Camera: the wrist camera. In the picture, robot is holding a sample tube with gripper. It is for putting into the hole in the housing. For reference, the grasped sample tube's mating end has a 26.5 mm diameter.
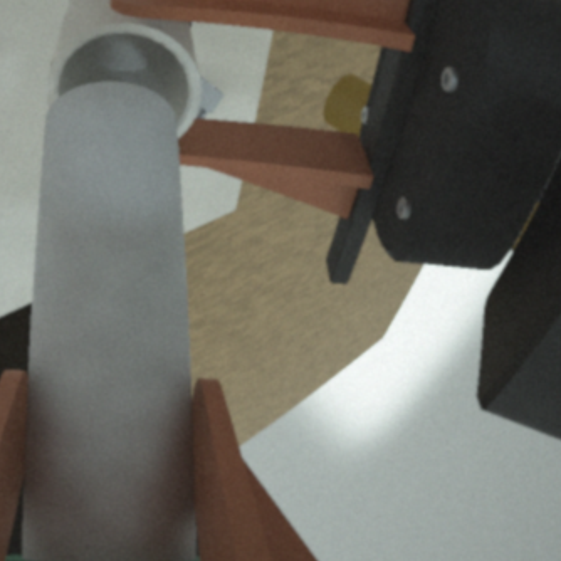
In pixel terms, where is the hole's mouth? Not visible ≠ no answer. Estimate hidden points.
[123, 94]
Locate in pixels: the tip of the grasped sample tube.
[110, 121]
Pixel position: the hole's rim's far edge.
[119, 148]
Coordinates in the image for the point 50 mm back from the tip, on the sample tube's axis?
[109, 363]
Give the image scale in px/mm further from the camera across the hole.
4.0
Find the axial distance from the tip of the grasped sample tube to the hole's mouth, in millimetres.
11.1 mm
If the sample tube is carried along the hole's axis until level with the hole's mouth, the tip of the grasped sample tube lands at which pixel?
[112, 95]
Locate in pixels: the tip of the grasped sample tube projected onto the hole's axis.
[122, 120]
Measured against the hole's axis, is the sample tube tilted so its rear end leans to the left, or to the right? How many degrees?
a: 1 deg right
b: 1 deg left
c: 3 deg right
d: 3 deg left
c
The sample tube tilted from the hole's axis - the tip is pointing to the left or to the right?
left
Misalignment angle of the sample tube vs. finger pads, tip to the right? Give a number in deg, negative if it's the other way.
-2
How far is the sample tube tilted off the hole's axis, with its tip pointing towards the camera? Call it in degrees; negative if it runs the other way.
+19
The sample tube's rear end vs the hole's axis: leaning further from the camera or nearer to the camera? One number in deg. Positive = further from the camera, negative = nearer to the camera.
+19
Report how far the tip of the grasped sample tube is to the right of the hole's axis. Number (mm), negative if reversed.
-2.3
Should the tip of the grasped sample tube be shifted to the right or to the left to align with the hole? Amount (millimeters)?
right, 2.3 mm
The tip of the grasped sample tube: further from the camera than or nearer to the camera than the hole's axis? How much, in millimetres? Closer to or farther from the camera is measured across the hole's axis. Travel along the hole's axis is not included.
further, 0.4 mm
